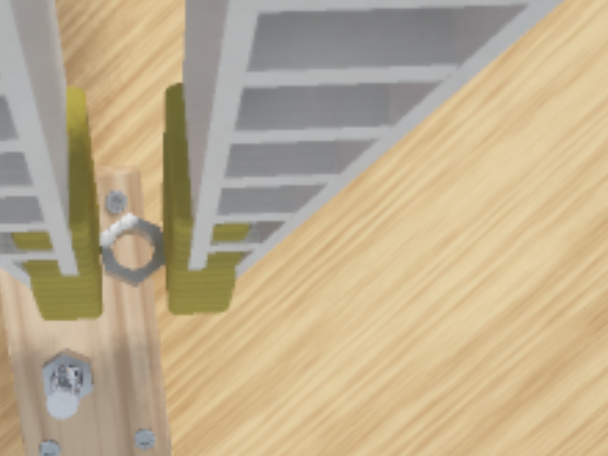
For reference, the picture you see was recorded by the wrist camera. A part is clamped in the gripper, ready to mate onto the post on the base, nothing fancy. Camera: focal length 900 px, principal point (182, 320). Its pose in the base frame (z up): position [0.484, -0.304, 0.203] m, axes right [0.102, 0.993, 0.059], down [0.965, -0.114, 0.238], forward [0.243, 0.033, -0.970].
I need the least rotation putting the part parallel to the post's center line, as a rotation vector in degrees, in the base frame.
[5, 19, 0]

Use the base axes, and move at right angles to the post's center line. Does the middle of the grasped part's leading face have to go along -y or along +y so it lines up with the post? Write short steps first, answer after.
Move right ≈ -13.3 mm, along [0.10, 0.99, 0.00]
Move toward the bottom of the picture ≈ 31.1 mm, along [0.99, -0.10, 0.00]
y: -13.3 × 0.99 + 31.1 × -0.1 = -16.3 mm
Answer: -y

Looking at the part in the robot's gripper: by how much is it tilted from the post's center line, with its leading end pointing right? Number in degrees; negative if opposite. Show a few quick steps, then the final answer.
Leading end at (131, 254)
10 mm back along its center line: (135, 242)
If it were straight, that would be at (132, 265)
The difference has a component of 3.4 px right
At about 6.72 px/mm, that's 3.4 / 6.72 = 0.5 mm
Its tail end leans asin(0.5 / 10) = 3° that way, so its leading end points left
Answer: -3

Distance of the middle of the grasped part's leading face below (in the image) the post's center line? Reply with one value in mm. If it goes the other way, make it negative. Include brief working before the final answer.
Leading end at (131, 254), post at (61, 405)
Gap along the axis ≈ 17.1 mm
Pushed straight on, it lands at (131, 238)
Its miss has a component of 165.9 px toward the top of the picture
Scale that way ≈ 5.33 px/mm
Offset = 165.9 / 5.33 = 31.1 mm
Answer: -31.1

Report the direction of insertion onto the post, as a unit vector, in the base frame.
[0.00, 0.00, -1.00]

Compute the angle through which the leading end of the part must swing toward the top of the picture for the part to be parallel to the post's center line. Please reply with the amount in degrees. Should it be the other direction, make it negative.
+20

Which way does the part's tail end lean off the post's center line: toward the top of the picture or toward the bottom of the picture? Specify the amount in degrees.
Up, 20°

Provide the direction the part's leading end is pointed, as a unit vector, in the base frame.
[0.33, -0.09, -0.94]

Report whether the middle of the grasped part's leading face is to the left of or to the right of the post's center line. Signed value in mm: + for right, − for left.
+13.3
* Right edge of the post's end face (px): (77, 405)
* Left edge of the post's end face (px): (46, 405)
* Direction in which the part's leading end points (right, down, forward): [-0.11, 0.11, 0.99]
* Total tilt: 20°
